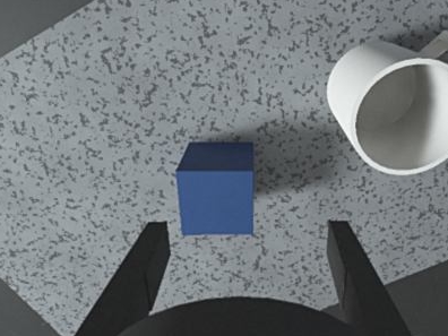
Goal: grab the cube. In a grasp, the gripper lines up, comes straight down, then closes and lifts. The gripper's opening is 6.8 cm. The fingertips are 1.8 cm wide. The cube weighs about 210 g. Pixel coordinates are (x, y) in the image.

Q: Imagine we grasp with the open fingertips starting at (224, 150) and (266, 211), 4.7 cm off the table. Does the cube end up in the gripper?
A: No.
